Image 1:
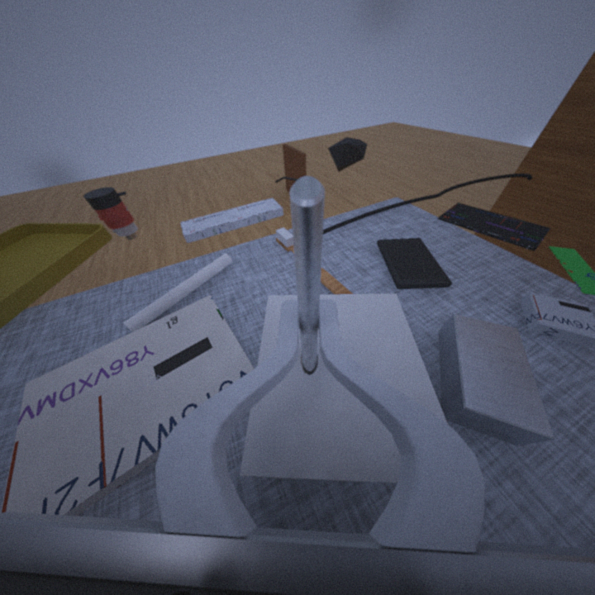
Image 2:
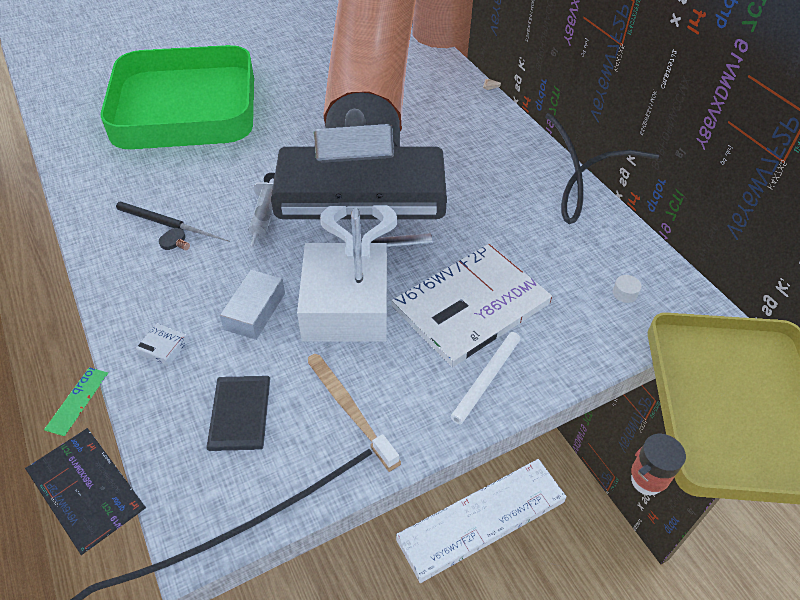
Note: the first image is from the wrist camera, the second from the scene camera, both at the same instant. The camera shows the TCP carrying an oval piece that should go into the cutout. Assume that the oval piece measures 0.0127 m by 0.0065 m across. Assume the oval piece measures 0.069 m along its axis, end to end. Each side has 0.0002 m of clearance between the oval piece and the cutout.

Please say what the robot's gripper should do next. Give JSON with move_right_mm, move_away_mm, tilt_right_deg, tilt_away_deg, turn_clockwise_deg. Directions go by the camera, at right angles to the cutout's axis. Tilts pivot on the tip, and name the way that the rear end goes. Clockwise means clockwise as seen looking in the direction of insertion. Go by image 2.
{"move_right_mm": 0.0, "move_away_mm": 0.0, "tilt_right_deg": 0, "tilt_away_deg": 0, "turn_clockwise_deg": 0}
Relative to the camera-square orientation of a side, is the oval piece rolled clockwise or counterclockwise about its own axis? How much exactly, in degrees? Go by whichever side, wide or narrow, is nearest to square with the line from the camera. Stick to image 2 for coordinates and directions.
Clockwise, 4 degrees
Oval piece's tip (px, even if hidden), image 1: [309, 357]
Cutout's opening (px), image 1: [309, 359]
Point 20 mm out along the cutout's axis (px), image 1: [309, 335]
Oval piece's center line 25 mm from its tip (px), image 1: [308, 324]
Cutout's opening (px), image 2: [358, 276]
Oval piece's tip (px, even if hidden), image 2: [358, 275]
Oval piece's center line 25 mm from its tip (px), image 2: [357, 254]
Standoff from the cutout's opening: 0.0022 m
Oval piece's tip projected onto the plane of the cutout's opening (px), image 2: [358, 276]
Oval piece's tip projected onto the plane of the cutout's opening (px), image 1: [309, 359]
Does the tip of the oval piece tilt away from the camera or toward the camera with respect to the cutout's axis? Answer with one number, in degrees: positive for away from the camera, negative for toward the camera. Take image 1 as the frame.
0
